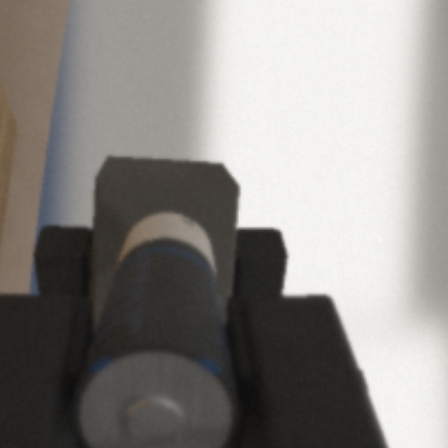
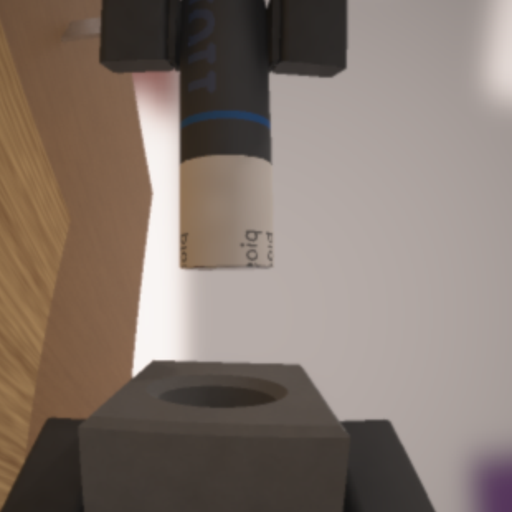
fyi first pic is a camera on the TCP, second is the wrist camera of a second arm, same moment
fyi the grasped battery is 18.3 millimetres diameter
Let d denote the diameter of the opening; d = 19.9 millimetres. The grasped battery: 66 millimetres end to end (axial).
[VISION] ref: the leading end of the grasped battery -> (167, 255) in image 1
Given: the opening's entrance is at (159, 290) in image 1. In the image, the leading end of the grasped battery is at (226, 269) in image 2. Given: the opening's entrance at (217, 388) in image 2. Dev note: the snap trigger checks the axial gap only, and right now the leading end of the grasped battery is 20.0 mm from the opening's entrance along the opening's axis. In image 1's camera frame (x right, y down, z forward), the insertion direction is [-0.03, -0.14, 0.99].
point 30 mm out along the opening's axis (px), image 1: (160, 341)
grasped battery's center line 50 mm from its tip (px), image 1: (159, 361)
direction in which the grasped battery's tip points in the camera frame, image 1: [0.01, -0.13, 0.99]
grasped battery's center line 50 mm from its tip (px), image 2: (223, 35)
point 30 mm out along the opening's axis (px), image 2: (221, 205)
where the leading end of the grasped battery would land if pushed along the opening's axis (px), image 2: (224, 371)
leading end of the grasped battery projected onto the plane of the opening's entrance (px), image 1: (165, 231)
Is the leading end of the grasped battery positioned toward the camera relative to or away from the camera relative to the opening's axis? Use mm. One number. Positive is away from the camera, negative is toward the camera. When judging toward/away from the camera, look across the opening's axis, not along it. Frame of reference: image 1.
-14.8
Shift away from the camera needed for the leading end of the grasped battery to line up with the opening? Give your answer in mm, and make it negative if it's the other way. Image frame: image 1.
14.8
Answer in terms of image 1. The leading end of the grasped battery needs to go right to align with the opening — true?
no
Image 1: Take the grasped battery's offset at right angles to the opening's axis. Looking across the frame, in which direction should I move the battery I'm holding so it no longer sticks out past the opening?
To the left.
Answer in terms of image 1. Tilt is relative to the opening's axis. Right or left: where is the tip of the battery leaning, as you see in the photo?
right
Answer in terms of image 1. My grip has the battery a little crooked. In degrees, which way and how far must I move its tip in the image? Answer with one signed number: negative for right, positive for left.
2°
